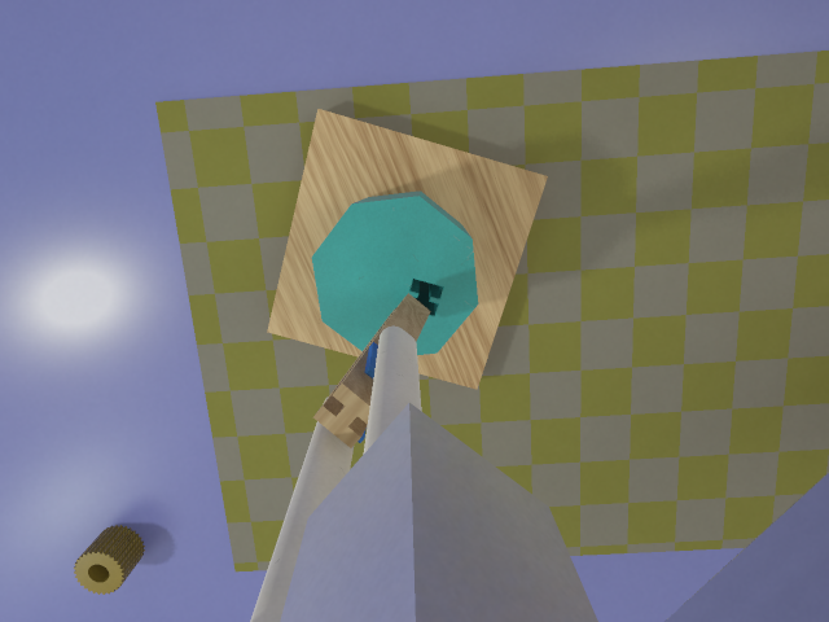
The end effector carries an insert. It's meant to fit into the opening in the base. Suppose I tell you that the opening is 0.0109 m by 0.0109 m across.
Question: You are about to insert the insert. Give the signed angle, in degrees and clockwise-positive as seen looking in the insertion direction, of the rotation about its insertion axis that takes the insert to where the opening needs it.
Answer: -24°

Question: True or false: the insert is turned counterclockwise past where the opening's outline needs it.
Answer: False

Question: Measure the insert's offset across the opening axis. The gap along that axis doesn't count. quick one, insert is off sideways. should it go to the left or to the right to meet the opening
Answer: to the right

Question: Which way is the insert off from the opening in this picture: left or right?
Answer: left

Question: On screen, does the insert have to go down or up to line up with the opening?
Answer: Up

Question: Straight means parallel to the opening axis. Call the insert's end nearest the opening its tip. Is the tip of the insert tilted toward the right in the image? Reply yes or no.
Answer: yes

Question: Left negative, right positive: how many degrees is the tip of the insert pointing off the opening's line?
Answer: 7°
